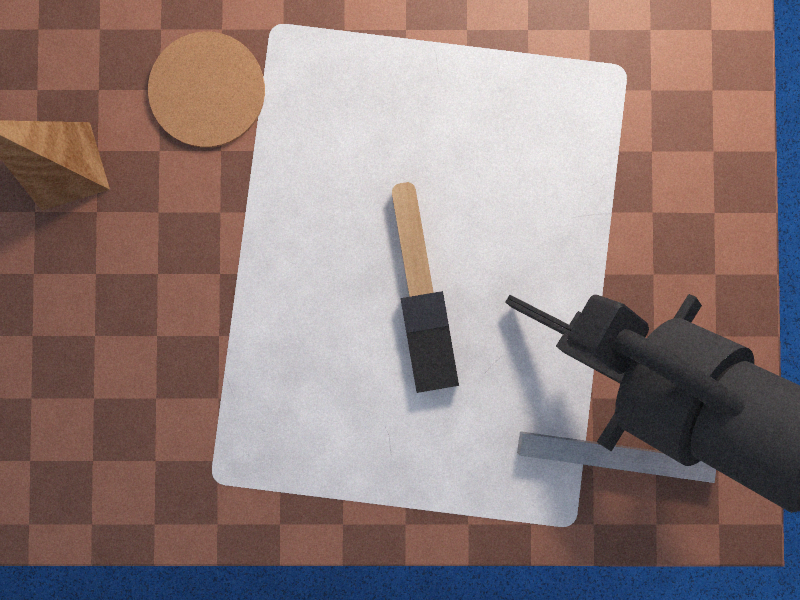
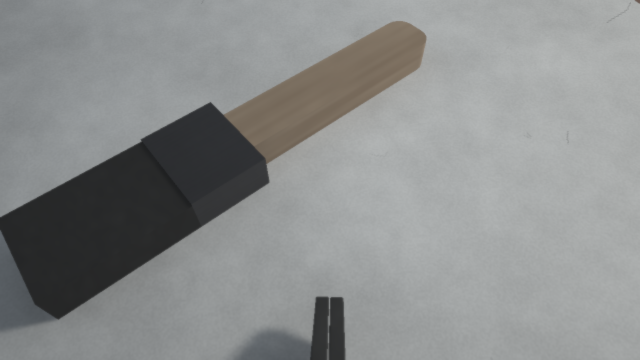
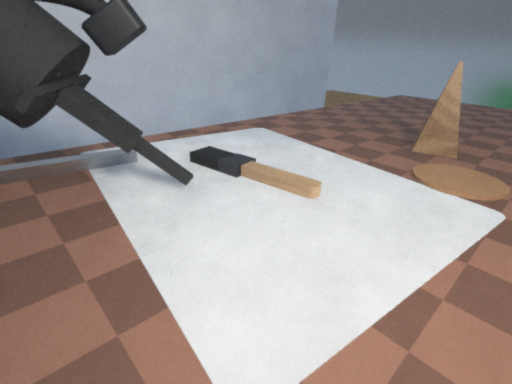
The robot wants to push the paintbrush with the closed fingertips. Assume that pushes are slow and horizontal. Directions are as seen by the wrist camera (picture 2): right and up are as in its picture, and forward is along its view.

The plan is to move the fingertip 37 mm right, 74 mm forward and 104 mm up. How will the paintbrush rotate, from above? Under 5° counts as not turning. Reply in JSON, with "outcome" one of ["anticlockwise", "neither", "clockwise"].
{"outcome": "anticlockwise"}

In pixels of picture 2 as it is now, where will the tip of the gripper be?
(413, 14)

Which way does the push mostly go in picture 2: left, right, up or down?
up

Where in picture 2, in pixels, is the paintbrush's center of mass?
(235, 144)
